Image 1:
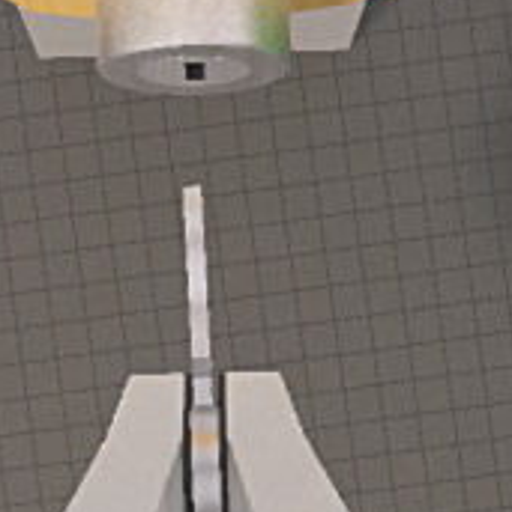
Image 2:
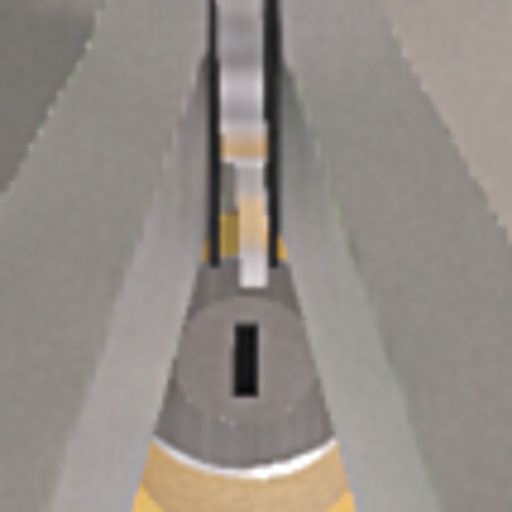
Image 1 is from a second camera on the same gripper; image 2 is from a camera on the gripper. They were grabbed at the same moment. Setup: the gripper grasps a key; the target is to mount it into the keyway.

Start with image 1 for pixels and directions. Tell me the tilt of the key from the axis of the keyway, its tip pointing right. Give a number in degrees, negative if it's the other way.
-1

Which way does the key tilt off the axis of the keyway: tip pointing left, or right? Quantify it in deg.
1° left

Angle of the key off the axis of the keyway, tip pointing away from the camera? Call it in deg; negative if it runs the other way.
-1

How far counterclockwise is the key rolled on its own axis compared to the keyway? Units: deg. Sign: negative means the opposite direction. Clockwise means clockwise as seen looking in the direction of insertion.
1

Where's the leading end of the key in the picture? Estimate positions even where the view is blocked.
(192, 188)

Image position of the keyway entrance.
(194, 71)

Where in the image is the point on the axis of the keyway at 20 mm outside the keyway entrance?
(199, 229)

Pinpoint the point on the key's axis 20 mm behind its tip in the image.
(200, 346)

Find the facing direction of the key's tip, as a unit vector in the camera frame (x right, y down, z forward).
[-0.05, -1.00, -0.03]

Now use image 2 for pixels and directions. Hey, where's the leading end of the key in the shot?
(254, 276)

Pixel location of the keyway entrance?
(246, 359)

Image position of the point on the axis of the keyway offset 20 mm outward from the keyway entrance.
(246, 245)

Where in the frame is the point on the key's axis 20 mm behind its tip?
(248, 144)

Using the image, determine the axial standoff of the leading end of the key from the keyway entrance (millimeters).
15

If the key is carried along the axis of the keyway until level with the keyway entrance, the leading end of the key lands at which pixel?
(253, 359)

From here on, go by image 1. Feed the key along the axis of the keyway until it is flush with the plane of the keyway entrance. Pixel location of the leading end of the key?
(189, 71)
